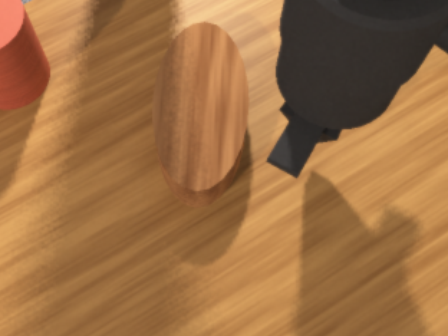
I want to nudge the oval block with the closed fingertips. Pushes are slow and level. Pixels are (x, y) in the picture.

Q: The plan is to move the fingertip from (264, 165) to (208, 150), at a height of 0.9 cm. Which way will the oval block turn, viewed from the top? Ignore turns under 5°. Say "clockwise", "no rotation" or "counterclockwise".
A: clockwise
